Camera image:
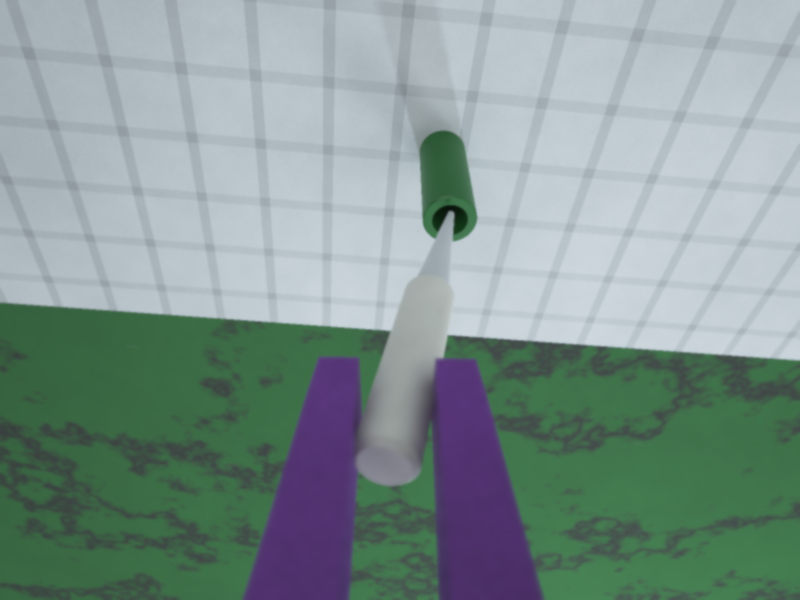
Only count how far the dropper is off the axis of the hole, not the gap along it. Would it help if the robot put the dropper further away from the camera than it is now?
Yes
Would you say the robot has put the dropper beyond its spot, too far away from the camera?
No
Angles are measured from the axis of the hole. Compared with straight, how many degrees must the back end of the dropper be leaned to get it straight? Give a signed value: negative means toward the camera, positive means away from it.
+8°
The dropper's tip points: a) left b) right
b
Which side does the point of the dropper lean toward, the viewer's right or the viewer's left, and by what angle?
The viewer's right, 9°
